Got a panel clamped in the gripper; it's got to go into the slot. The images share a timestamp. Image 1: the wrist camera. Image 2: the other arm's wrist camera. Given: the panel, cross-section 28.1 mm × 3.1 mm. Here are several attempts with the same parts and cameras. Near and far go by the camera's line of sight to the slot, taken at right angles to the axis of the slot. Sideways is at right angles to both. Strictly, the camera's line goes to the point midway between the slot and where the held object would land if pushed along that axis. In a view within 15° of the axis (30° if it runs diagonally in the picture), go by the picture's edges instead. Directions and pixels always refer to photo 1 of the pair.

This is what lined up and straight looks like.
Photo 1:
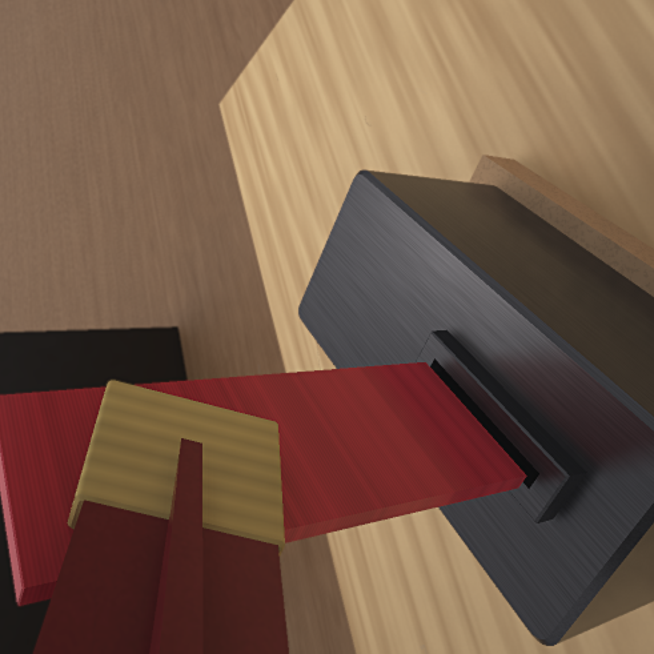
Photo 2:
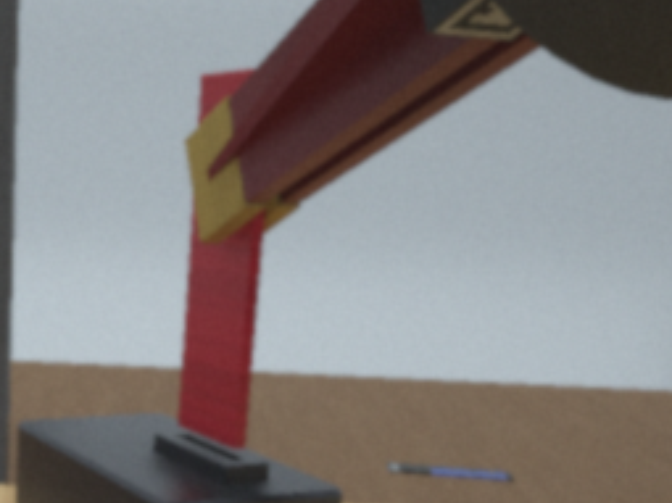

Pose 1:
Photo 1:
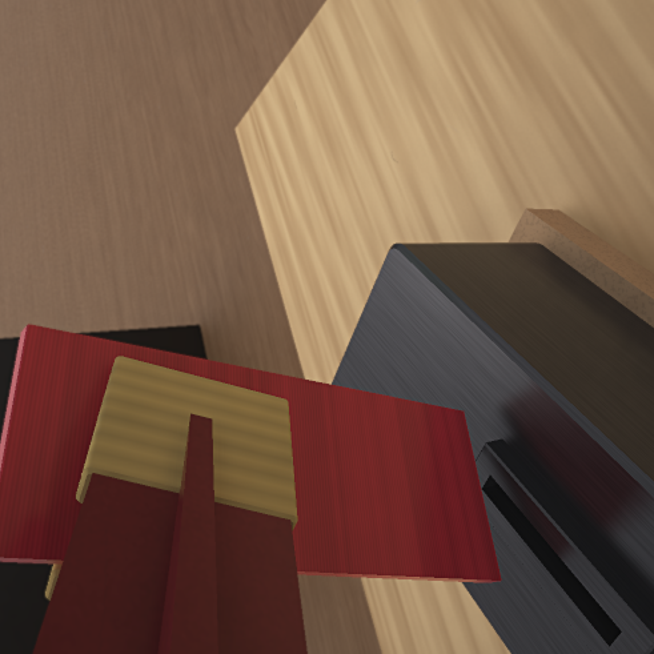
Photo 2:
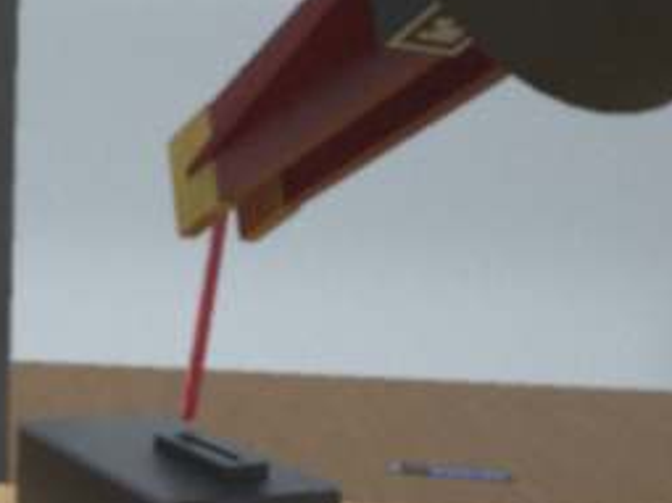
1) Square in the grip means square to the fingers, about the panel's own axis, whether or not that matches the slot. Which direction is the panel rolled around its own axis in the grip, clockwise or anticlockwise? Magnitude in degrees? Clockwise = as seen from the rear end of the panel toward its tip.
Clockwise, 28°
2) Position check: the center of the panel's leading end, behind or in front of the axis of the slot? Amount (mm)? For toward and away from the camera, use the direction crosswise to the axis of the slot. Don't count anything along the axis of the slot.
Behind, 5.2 mm
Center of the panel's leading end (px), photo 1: (475, 491)
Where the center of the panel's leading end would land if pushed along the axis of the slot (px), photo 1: (492, 487)
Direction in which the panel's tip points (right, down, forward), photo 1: [0.85, 0.30, 0.43]

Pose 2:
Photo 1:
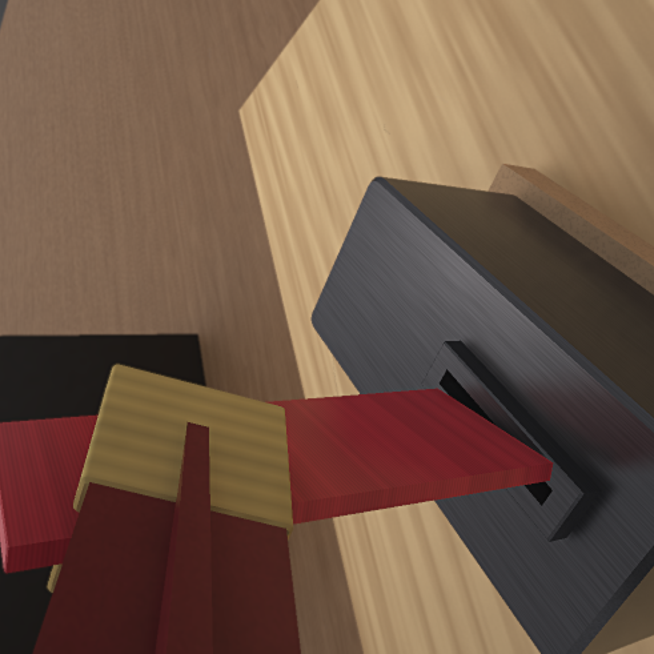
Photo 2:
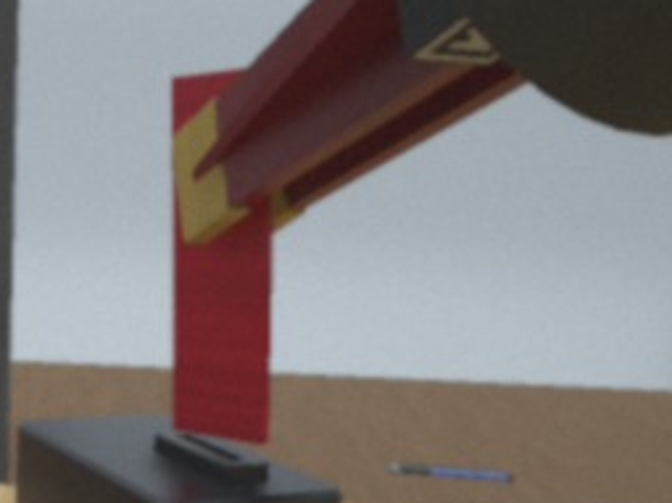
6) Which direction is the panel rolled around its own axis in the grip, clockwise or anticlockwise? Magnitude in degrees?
Anticlockwise, 20°
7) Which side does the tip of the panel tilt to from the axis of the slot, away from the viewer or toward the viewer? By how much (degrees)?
Toward, 4°
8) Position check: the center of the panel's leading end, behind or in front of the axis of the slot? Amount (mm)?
In front, 2.3 mm
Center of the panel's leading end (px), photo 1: (488, 429)
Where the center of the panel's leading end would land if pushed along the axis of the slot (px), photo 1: (499, 428)
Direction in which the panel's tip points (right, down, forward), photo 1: [0.90, 0.08, 0.43]

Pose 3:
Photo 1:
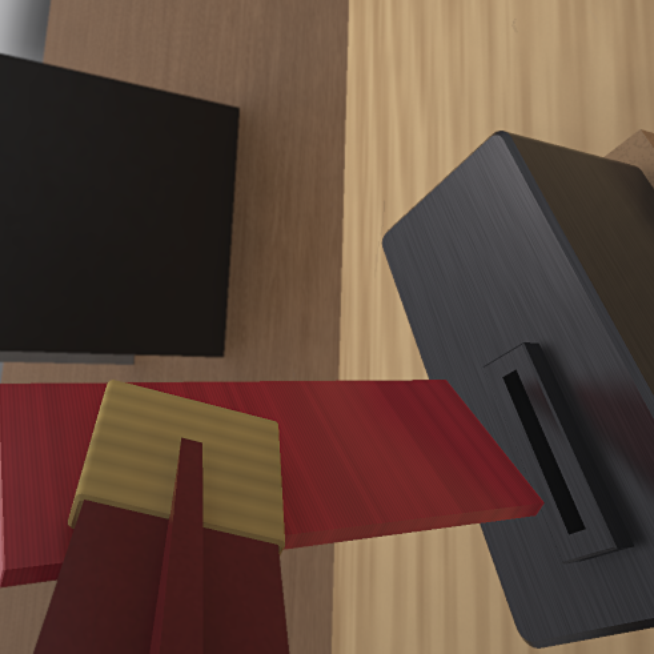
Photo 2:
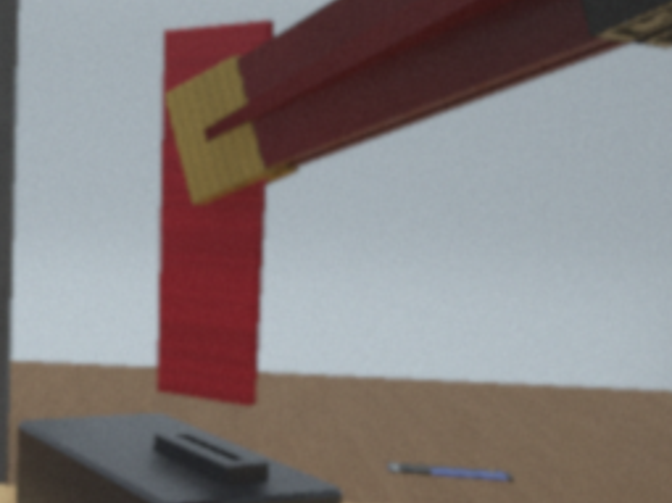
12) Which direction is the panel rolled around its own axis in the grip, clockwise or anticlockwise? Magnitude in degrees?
0°
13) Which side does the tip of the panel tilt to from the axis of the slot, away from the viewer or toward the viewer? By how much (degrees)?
Toward, 3°
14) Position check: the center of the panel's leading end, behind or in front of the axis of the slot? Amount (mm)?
Behind, 1.6 mm
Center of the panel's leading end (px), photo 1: (487, 441)
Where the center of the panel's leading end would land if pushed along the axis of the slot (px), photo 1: (532, 439)
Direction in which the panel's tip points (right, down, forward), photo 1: [0.89, 0.13, 0.43]

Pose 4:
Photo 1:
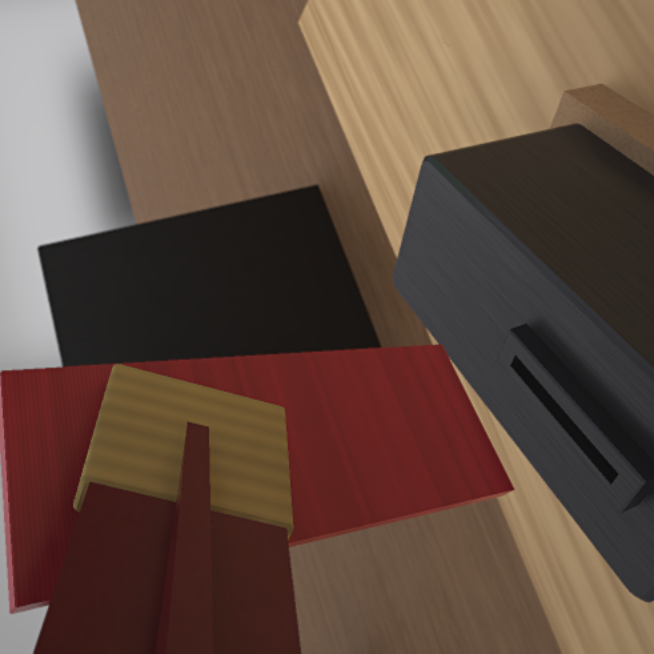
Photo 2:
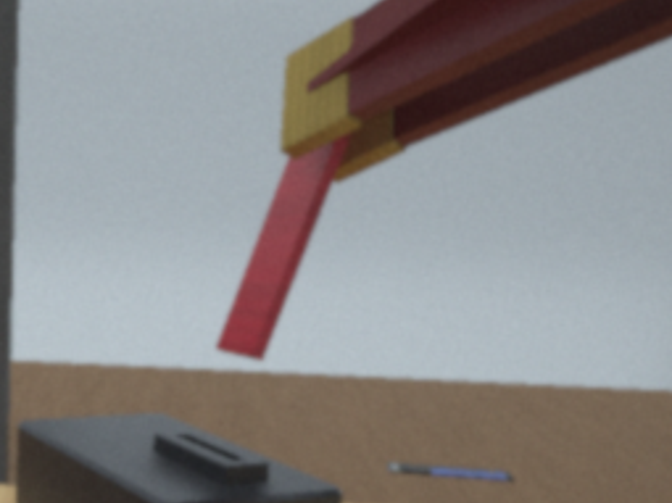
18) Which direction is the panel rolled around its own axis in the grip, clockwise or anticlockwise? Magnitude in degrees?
Clockwise, 20°
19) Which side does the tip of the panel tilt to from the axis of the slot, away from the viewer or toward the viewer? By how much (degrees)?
Away, 18°
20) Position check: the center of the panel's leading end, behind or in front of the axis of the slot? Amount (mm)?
In front, 6.1 mm
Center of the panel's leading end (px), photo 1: (471, 415)
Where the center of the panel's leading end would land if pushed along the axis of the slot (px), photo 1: (562, 380)
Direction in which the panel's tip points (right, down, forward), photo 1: [0.85, 0.09, 0.51]

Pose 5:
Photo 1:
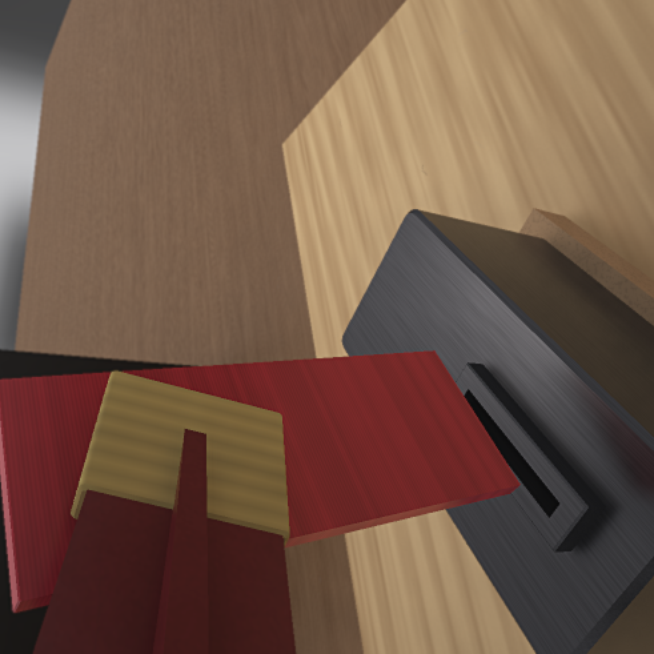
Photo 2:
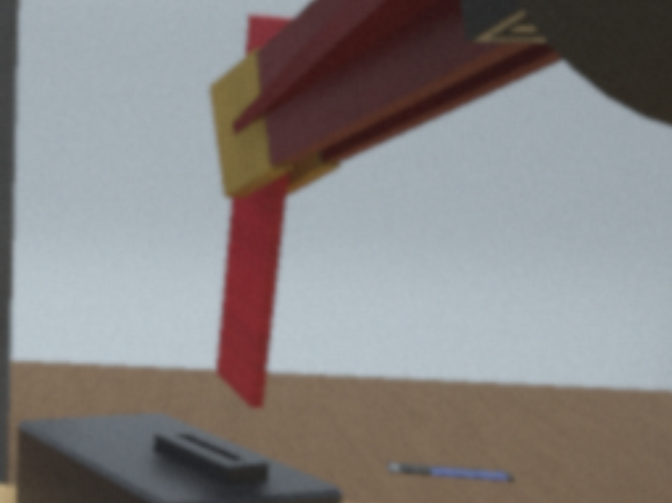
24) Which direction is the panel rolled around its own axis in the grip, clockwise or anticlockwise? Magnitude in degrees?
Clockwise, 12°
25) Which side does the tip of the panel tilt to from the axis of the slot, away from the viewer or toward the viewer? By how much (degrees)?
Away, 3°
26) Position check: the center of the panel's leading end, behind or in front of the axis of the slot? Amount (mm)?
In front, 4.9 mm
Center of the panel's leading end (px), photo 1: (470, 417)
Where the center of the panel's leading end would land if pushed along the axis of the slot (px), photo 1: (522, 420)
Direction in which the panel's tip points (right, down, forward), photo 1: [0.85, 0.09, 0.51]
